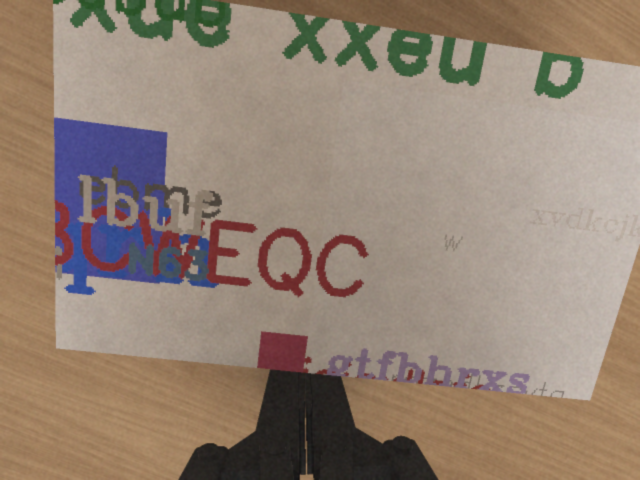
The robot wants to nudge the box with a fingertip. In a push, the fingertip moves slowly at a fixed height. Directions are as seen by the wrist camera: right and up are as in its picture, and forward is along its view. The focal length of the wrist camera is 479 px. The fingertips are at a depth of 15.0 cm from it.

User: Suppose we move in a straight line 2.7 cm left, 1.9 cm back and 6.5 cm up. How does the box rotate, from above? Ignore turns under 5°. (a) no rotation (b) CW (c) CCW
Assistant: b

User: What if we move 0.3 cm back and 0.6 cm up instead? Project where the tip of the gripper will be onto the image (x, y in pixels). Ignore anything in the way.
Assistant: (304, 381)

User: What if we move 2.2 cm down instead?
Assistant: (304, 468)
